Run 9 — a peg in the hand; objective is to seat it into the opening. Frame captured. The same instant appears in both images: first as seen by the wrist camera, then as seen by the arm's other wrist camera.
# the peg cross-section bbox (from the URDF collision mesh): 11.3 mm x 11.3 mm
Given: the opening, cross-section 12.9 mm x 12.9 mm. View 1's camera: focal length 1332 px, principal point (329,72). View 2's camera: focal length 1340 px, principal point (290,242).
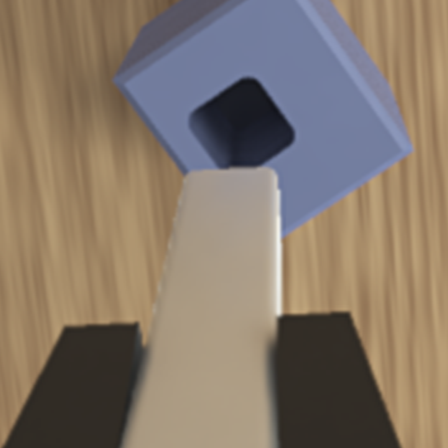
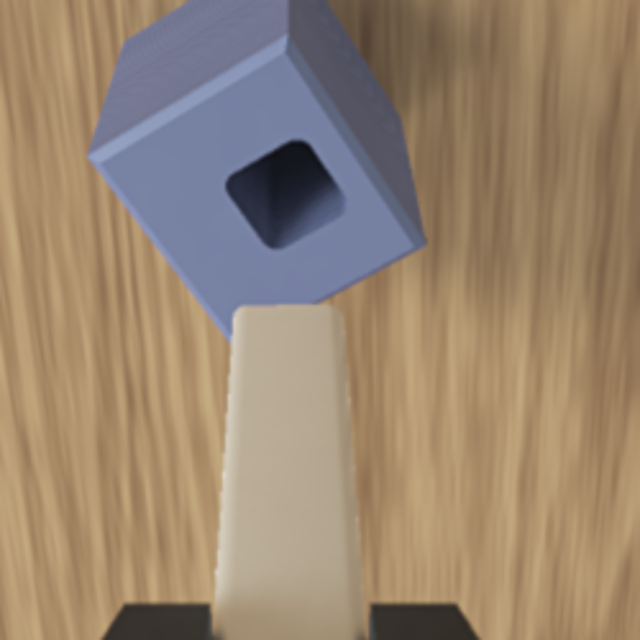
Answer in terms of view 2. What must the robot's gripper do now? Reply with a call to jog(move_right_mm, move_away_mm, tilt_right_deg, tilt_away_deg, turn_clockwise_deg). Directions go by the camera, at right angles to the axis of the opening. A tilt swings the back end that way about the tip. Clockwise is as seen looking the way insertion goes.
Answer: jog(-0.1, 0.4, 0, 0, -32)
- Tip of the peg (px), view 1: (232,213)
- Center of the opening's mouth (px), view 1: (241,128)
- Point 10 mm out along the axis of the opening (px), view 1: (239,146)
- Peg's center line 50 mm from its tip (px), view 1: (213,398)
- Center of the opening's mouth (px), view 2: (286,195)
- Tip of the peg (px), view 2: (288,351)
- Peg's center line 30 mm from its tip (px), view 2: (289,540)
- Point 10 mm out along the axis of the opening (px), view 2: (286,230)
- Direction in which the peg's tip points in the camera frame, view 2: [0.00, -0.46, 0.89]
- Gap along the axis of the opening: 39.0 mm
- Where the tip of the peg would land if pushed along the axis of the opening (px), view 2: (287,192)
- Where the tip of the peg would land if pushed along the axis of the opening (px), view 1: (241,131)

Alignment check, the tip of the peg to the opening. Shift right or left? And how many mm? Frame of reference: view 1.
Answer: Right, 0.1 mm
